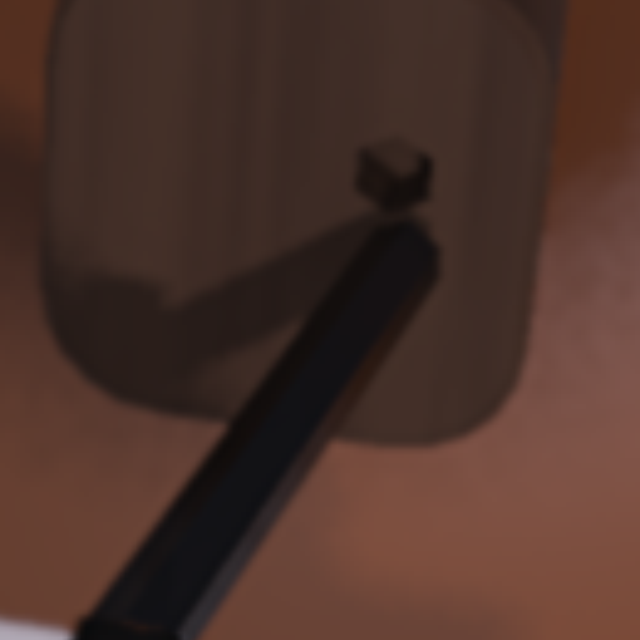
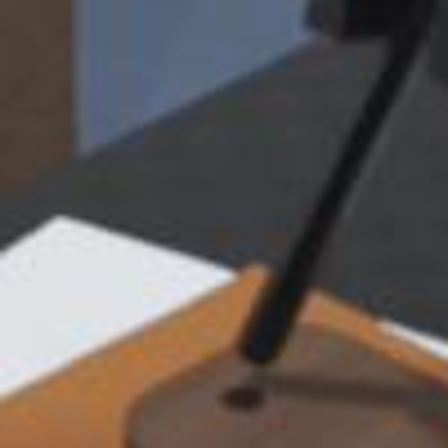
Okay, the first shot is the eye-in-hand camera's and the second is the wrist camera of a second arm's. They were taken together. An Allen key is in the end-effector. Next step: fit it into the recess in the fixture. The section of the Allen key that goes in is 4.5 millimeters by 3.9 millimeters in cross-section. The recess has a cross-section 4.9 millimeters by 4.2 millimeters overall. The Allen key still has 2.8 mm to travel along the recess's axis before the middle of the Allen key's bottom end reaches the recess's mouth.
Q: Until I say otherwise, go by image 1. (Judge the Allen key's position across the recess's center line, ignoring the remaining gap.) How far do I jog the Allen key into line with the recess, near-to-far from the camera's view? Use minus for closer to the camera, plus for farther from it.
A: -2.6 mm

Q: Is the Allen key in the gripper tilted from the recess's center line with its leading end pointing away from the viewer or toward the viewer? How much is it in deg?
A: Toward, 15.2°

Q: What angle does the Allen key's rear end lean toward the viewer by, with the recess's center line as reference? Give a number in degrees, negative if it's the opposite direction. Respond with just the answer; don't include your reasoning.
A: -15.2

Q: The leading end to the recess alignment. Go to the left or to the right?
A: Left

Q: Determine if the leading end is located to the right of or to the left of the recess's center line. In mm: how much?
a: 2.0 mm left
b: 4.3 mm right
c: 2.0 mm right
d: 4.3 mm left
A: c

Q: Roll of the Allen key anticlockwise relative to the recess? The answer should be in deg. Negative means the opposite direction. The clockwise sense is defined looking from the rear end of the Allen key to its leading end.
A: -1.8

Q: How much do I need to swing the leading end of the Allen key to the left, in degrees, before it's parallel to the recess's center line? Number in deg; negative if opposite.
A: 13.5

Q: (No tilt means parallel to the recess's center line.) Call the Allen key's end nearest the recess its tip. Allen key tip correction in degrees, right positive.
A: -13.5
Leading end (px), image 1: (409, 249)
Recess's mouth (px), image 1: (393, 175)
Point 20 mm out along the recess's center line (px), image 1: (337, 355)
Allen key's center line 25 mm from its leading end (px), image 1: (179, 576)
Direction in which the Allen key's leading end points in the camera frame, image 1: [0.43, -0.42, 0.80]
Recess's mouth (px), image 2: (242, 398)
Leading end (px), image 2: (253, 356)
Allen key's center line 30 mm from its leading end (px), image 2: (385, 91)
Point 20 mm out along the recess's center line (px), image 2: (251, 209)
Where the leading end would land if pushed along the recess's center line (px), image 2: (251, 380)
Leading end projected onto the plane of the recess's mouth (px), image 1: (415, 227)
